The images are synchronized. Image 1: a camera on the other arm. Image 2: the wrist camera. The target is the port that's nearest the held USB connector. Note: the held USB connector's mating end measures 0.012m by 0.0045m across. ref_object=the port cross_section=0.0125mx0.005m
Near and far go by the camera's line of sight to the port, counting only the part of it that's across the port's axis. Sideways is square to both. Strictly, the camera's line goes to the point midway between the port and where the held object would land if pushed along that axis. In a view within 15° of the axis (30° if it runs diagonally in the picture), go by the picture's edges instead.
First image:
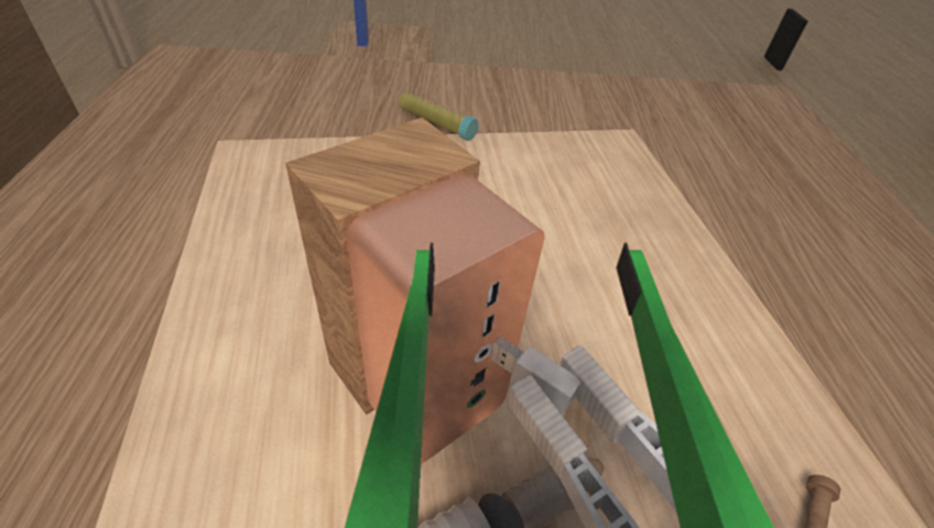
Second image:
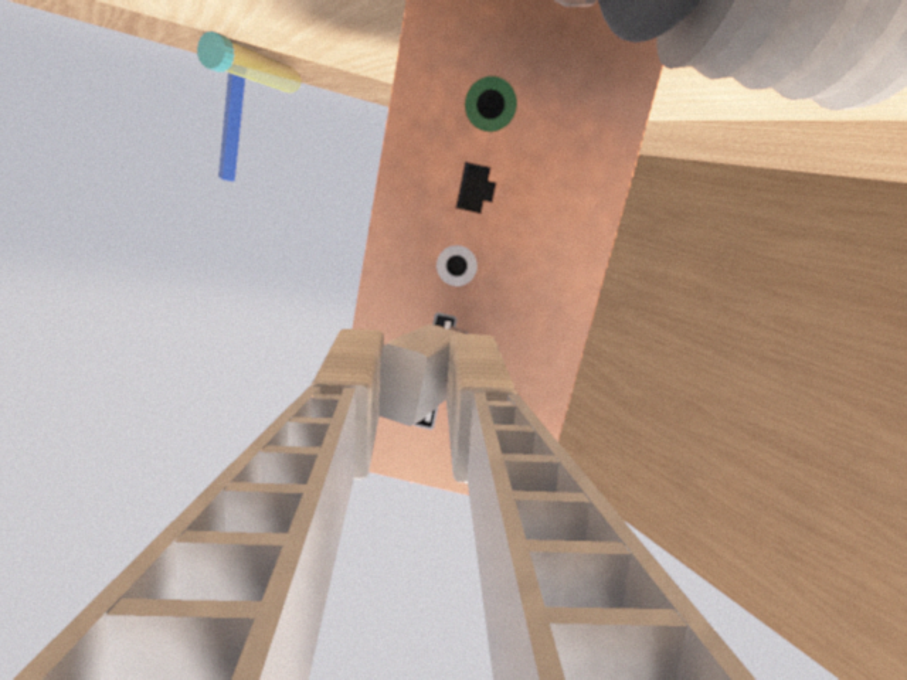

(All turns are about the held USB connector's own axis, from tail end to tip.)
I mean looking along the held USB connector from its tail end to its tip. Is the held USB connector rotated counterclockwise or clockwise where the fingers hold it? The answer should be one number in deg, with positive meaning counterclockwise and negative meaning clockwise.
-9

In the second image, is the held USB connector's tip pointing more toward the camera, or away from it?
Away

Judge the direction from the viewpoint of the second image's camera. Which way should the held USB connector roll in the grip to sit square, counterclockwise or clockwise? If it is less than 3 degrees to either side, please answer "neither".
Counterclockwise

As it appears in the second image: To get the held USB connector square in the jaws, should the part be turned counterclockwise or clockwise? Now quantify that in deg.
Counterclockwise, 9 degrees

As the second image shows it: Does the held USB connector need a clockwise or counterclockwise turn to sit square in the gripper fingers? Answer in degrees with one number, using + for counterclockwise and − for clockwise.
9
